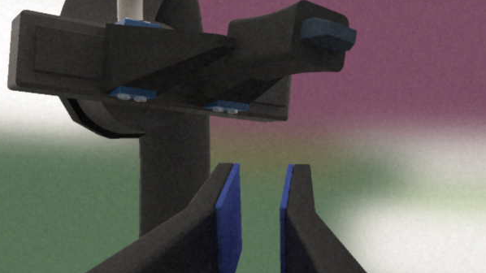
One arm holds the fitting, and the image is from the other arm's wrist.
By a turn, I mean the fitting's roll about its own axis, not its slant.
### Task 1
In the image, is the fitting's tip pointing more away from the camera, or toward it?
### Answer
Toward
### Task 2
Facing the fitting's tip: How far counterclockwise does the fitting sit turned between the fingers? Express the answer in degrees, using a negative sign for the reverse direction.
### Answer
-4
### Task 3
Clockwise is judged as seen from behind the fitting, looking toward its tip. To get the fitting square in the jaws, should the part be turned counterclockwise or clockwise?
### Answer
Clockwise
